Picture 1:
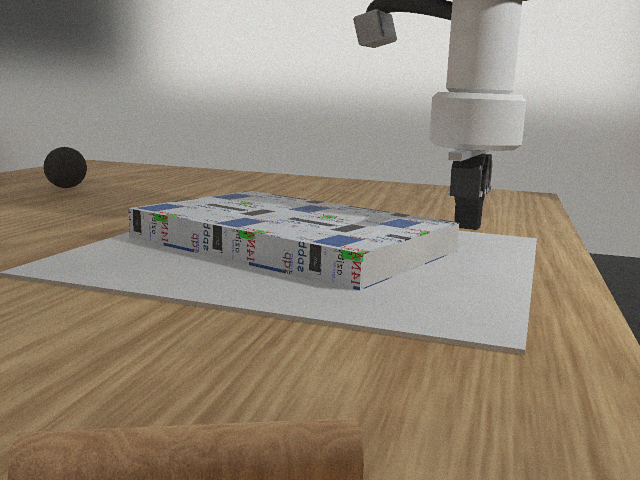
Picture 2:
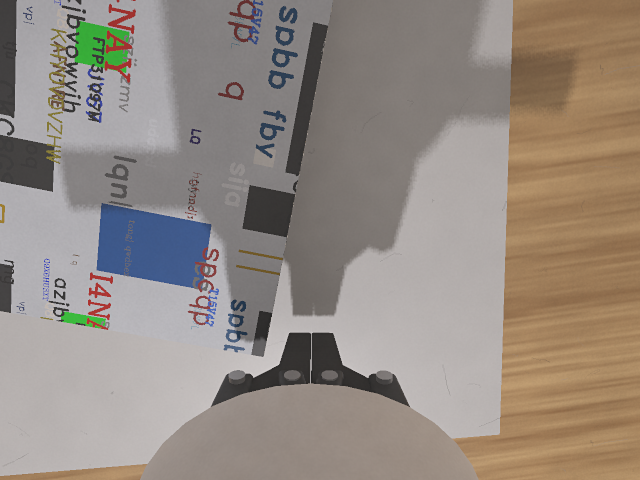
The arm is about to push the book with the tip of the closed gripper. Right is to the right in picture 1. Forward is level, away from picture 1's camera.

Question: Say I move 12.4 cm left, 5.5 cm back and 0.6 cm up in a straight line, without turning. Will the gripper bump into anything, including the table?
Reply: Yes
